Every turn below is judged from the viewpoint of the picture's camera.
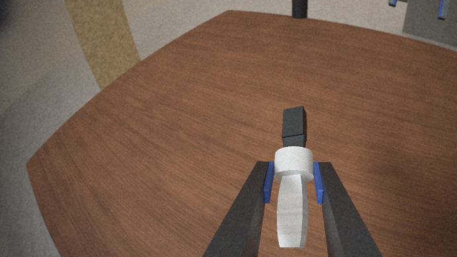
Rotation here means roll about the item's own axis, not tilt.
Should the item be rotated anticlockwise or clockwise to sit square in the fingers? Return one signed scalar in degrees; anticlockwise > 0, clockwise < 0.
-19
